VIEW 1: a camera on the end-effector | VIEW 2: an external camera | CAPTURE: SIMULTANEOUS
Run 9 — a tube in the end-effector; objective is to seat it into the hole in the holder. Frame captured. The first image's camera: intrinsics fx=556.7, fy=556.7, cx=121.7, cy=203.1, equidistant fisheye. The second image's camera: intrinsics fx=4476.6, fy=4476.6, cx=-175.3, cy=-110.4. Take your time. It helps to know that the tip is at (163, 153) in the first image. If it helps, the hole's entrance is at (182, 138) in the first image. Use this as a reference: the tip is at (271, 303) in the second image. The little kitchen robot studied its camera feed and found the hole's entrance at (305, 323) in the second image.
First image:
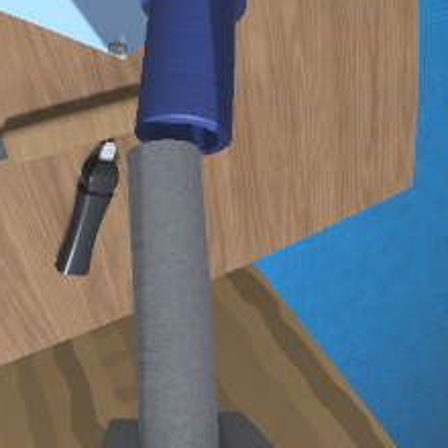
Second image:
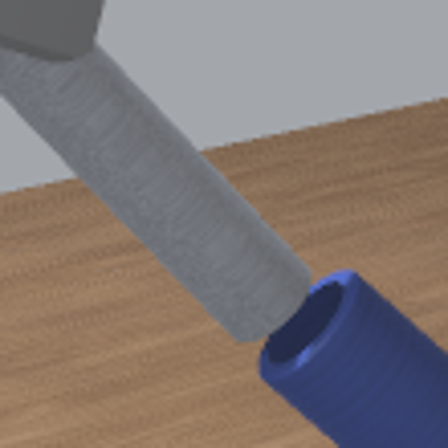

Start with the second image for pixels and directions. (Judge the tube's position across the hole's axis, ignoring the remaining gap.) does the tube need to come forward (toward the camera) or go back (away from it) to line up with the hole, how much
forward, 3.2 mm

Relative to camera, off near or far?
Far

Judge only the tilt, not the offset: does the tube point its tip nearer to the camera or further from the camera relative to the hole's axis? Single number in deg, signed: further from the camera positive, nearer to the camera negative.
7.8

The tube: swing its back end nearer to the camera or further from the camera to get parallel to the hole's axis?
Further
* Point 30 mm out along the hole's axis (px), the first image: (166, 320)
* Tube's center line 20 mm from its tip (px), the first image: (170, 276)
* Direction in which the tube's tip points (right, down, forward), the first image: [-0.04, -0.96, 0.27]
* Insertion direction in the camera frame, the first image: [0.11, -0.95, 0.29]
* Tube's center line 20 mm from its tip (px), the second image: (161, 187)
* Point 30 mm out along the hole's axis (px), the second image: (115, 154)
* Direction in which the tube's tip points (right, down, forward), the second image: [0.65, 0.68, 0.32]
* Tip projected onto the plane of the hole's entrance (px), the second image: (293, 322)
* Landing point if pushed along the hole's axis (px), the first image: (164, 133)
